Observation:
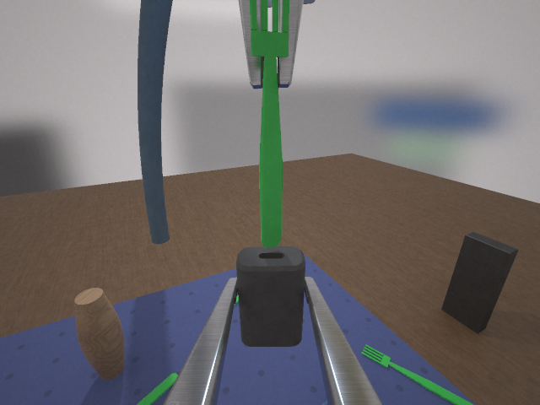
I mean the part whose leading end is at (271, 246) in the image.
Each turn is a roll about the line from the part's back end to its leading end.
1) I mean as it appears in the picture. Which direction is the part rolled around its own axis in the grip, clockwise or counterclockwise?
counterclockwise
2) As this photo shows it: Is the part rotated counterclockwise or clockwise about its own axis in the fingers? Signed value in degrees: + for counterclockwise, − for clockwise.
29
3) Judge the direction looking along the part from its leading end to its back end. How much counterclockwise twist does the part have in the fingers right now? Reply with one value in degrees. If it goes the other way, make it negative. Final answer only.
-29
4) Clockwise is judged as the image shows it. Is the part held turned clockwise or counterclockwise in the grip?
counterclockwise
